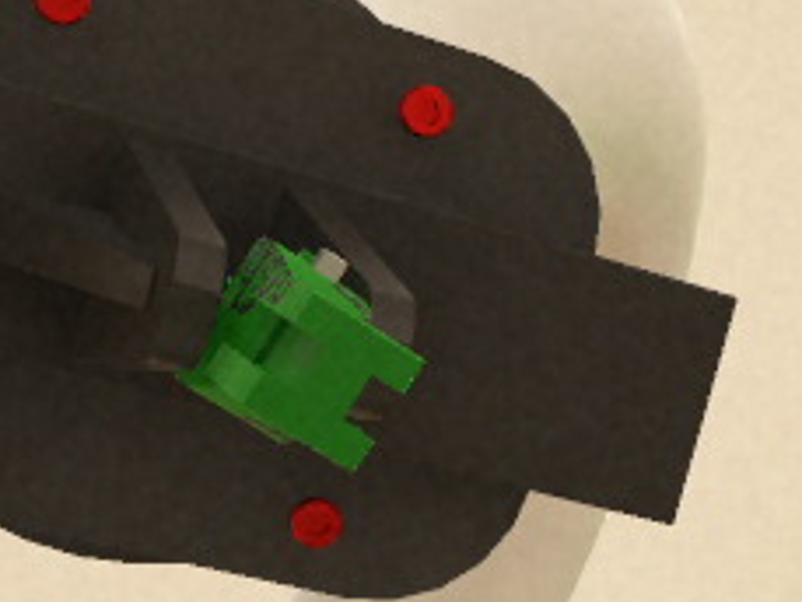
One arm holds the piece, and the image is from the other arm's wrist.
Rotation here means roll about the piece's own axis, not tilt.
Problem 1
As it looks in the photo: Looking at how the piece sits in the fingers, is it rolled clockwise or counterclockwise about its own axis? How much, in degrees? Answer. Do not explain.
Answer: clockwise, 18 degrees
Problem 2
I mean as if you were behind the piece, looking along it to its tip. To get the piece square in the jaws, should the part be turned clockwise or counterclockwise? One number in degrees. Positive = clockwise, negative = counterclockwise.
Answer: +18
